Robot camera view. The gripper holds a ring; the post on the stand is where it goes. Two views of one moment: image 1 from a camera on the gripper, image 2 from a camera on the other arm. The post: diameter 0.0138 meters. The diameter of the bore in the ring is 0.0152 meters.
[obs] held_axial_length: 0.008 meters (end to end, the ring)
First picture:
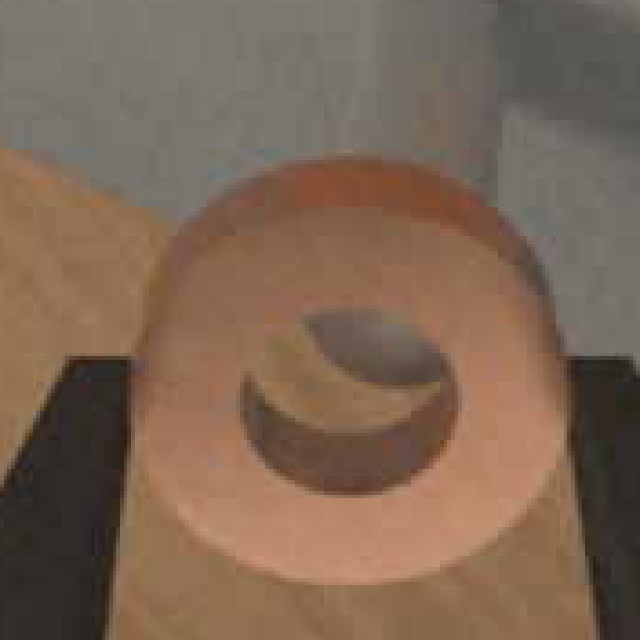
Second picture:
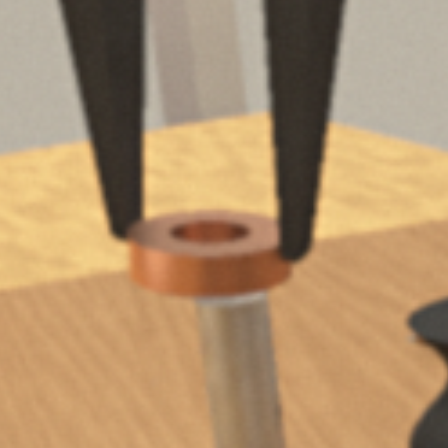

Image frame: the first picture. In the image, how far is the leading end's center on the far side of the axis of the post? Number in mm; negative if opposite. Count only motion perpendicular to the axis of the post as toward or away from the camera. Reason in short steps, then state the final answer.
The first picture: leading end at (348, 344), post at (395, 308)
The second picture: leading end at (211, 273), post at (230, 295)
Let g be the gap along the axis, d the offset away from the first picture's camera, and s the offset to the right in the first picture
s ≈ -2.9 mm
In the first picture it looks 3.1 mm out along the axis: 0.49 g + 0.87 d + 0.02 s = 3.1
In the second picture it looks 4.6 mm out along the axis: 0.97 g - 0.21 d - 0.15 s = 4.6
Solving: g = 4.5 mm, d = 1.1 mm
Answer: 1.1

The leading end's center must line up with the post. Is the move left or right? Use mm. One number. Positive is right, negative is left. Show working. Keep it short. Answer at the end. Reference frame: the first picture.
Leading end at (348, 344), post at (395, 308)
Gap along the axis ≈ 4.5 mm
Pushed straight on, it lands at (354, 314)
Its miss has a component of 38.8 px left
Scale that way ≈ 13.45 px/mm
Offset = 38.8 / 13.45 = 2.9 mm
Answer: 2.9

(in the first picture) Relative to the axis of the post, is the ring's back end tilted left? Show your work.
Leading end at (348, 344)
10 mm back along its center line: (350, 420)
If it were straight, that would be at (333, 419)
The difference has a component of 16.8 px right
At about 14.72 px/mm, that's 16.8 / 14.72 = 1.1 mm
Its back end leans asin(1.1 / 10) = 6° that way, so its leading end points left
Answer: No
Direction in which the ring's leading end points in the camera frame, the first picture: [0.00, -0.41, 0.91]
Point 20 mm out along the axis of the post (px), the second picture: (216, 190)
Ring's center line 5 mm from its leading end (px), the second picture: (210, 247)
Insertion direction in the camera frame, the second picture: [0.08, 0.93, 0.36]
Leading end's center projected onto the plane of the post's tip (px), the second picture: (214, 296)

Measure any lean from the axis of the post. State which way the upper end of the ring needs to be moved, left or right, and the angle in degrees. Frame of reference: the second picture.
Left, 6 degrees

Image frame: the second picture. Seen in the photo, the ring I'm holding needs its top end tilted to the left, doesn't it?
Yes
